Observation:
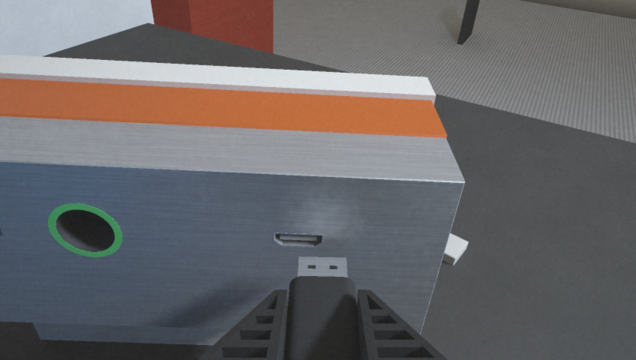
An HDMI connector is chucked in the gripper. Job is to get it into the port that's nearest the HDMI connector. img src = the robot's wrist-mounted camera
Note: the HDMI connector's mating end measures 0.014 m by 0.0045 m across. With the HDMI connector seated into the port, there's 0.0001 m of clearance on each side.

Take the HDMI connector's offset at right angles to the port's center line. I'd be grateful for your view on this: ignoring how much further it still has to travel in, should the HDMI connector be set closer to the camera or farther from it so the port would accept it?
closer
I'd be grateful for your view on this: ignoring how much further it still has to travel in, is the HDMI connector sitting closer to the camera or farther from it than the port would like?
farther
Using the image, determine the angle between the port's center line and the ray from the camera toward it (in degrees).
43
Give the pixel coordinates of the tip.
[322, 261]
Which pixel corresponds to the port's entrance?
[298, 240]
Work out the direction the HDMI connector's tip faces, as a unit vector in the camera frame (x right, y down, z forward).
[0.00, -0.58, 0.81]
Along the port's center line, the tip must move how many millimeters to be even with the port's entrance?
6 mm
